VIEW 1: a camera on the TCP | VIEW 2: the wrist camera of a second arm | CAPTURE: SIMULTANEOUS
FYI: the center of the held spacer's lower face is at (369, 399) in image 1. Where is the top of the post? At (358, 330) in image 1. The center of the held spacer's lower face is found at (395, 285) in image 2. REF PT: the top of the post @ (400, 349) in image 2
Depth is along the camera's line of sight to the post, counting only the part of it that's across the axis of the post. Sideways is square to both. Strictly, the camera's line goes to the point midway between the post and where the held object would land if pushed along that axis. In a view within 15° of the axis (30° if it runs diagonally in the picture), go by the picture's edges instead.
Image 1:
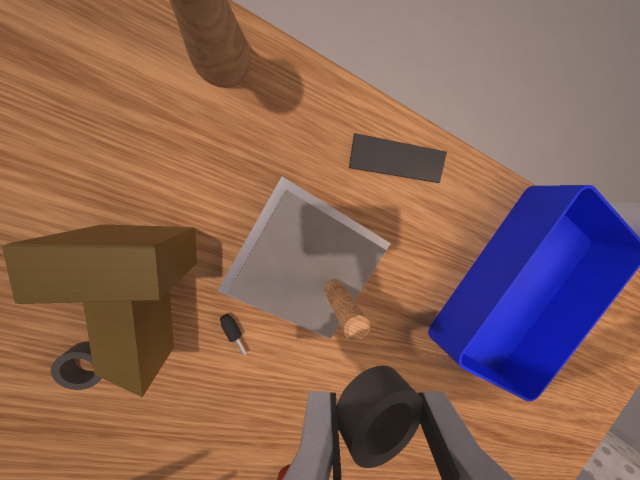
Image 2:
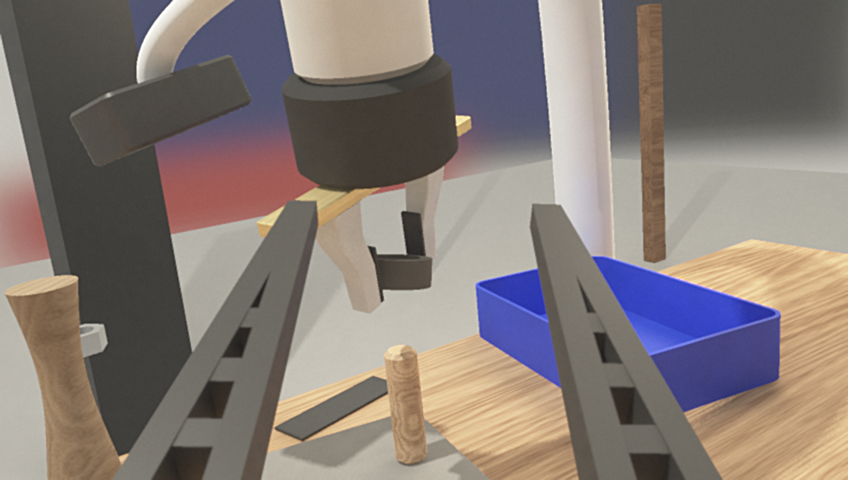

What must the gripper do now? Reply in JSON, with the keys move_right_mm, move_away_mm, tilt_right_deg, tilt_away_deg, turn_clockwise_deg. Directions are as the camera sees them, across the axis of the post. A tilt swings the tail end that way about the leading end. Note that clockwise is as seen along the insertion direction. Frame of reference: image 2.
{"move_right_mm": -1.0, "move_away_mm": 10.6, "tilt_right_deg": -8, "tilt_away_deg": -9, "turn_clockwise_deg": 0}
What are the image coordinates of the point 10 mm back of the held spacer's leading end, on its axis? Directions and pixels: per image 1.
(385, 423)
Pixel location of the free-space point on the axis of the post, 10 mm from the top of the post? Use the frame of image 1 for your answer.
(365, 342)
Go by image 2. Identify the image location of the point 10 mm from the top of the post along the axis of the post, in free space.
(397, 328)
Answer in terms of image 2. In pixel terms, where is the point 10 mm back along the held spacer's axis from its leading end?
(396, 262)
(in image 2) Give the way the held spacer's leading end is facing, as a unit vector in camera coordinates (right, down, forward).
[-0.03, 1.00, 0.07]
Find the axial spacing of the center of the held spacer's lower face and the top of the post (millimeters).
33
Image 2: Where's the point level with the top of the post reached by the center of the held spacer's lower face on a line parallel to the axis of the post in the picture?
(403, 358)
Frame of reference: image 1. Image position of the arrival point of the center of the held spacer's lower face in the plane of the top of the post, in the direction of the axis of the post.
(344, 344)
